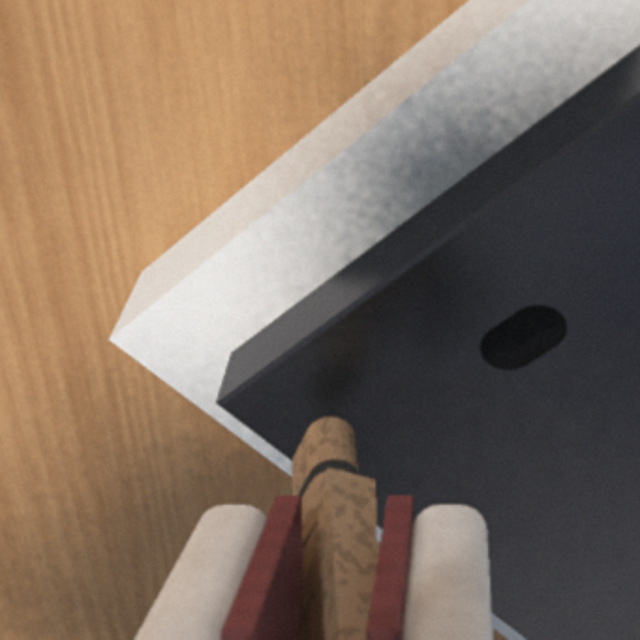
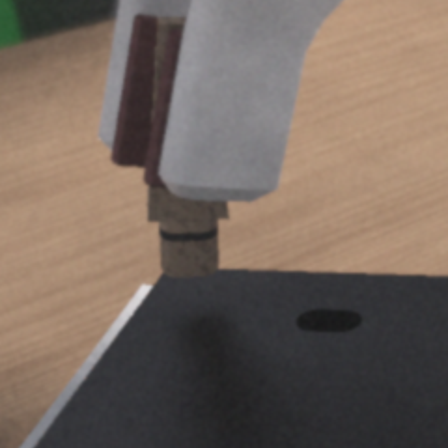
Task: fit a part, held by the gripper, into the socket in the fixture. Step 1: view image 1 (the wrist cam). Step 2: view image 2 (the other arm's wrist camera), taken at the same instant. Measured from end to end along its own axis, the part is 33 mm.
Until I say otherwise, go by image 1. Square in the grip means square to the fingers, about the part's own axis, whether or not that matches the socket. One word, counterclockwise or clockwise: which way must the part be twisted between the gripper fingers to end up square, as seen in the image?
counterclockwise

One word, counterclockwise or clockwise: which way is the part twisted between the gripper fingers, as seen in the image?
clockwise

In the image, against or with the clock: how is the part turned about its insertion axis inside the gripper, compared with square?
with the clock

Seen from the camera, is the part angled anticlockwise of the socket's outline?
Yes

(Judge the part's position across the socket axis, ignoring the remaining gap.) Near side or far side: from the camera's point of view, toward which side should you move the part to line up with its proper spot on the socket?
Near side

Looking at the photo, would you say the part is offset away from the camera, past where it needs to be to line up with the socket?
Yes

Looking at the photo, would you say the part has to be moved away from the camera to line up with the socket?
No

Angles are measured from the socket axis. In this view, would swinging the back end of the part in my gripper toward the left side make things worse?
No

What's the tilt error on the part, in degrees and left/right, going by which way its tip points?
10° left

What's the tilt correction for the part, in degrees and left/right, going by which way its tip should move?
10° right

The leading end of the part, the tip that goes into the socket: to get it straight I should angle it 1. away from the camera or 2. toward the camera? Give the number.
2

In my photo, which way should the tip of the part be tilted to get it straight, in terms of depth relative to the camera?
Toward the camera

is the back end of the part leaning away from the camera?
no

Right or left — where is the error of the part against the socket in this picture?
Left

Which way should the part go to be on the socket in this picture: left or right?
right
